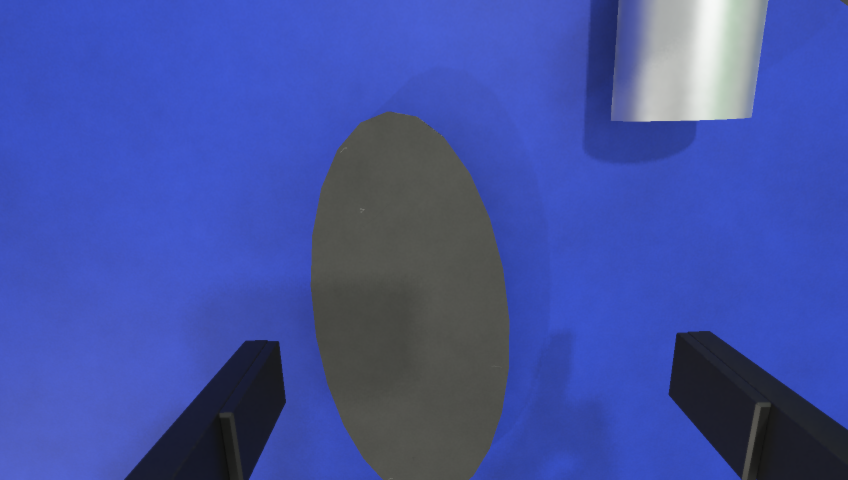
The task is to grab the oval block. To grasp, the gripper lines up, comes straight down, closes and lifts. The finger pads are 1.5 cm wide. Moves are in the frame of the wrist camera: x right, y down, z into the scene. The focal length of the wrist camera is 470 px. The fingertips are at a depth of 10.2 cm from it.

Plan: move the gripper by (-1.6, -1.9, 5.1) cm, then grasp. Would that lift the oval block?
Yes

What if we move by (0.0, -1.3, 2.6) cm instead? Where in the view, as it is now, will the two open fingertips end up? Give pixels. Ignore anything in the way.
(311, 298) and (621, 292)

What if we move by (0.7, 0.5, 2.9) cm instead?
(338, 360) and (640, 354)

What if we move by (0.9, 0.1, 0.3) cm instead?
(328, 373) and (707, 365)
